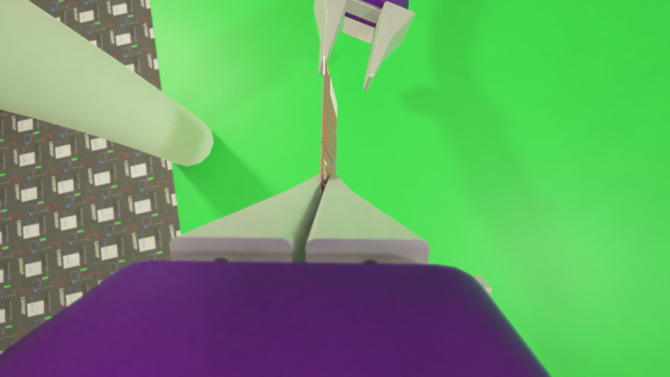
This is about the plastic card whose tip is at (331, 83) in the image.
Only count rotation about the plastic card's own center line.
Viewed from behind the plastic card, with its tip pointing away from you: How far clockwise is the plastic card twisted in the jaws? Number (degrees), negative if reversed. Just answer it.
-5.5
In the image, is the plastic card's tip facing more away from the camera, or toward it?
away
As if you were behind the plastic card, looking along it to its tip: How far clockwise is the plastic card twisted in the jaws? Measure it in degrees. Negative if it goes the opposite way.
-5.5
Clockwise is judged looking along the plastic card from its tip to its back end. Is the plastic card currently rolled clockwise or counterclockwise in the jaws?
clockwise
